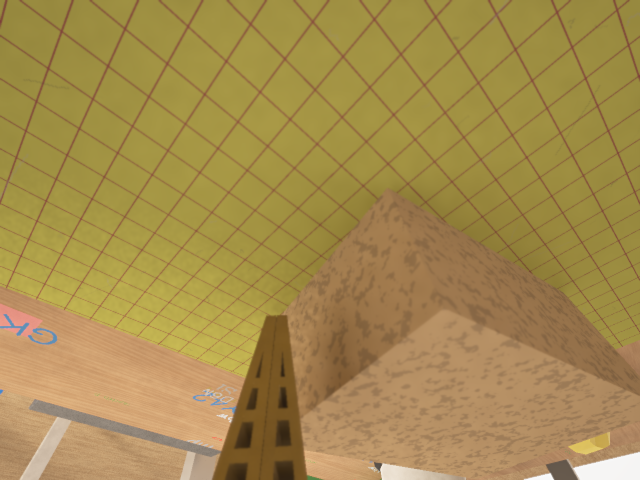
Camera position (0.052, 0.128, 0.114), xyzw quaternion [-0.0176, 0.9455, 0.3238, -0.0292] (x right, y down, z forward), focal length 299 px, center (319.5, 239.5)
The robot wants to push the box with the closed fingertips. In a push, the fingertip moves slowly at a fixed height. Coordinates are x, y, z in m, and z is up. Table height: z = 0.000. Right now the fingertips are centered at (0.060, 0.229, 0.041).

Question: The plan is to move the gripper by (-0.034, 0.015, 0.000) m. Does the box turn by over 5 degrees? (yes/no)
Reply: no

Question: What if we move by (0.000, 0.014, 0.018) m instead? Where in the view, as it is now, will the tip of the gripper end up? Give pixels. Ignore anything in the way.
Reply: (276, 389)

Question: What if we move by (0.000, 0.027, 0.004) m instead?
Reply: (279, 371)

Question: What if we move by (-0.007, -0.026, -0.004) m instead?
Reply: (296, 272)

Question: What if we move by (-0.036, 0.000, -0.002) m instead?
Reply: (366, 321)

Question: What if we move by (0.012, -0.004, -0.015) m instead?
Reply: (252, 292)

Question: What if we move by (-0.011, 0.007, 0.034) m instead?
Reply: (304, 427)

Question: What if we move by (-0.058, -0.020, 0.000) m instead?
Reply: (434, 294)

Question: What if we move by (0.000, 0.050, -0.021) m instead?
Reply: (283, 350)
